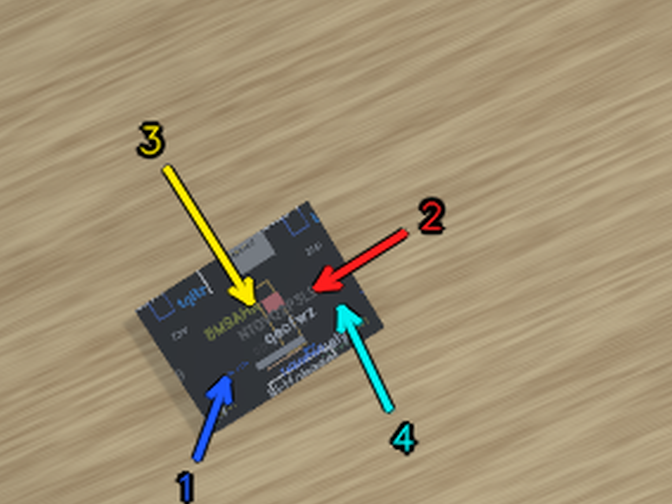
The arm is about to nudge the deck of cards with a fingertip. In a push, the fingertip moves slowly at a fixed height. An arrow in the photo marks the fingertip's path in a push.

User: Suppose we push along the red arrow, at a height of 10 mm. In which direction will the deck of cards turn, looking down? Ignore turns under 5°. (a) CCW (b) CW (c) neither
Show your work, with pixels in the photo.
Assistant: The push goes from [403, 233] to [317, 287].
In the photo, it goes mostly left.
The center of mass is at [262, 320].
The push's line passes through the center of mass.
Pushing left, through the center of mass, slides it with almost no turn.
Answer: c
